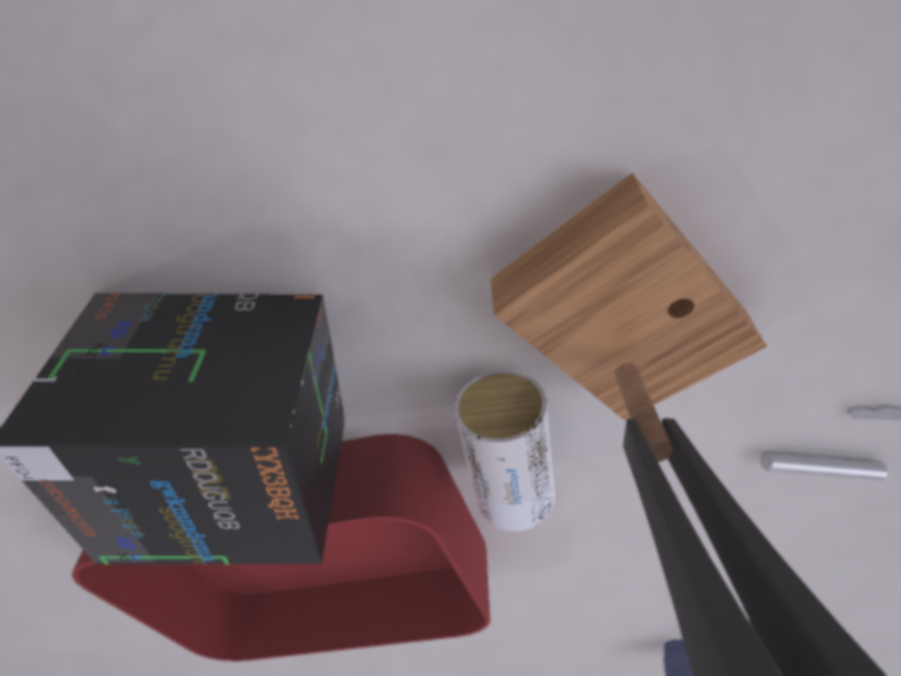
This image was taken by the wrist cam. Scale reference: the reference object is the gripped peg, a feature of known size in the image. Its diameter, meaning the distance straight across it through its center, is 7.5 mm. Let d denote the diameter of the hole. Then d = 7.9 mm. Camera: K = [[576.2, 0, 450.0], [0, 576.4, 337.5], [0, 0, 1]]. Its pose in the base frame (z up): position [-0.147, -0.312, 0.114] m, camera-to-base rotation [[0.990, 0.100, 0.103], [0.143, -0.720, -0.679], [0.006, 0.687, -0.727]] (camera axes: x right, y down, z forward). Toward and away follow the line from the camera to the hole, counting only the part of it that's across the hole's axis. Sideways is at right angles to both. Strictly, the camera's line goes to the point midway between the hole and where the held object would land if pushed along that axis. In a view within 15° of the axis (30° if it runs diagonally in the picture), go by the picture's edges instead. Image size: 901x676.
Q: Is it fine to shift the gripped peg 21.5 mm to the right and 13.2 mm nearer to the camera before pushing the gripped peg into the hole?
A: No. Swing the gripped peg's back end 3 degrees to the left and 11 degrees further from the camera, pivoting on its tip. Then make that move, and slide it straight in.
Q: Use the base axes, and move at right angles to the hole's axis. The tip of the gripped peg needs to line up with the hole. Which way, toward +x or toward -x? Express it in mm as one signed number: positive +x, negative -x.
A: 9.9
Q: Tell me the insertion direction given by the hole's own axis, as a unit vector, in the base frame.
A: [0.00, 0.00, -1.00]
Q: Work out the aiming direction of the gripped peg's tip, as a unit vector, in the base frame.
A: [0.06, -0.19, -0.98]
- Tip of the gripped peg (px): [626, 372]
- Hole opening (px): [680, 308]
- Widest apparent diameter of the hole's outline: 28 px
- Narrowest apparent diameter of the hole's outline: 18 px
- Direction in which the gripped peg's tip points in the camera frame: [0.03, -0.53, 0.85]
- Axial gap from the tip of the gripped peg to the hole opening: 6.0 mm
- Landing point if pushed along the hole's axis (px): [622, 359]
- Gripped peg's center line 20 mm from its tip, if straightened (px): [642, 422]
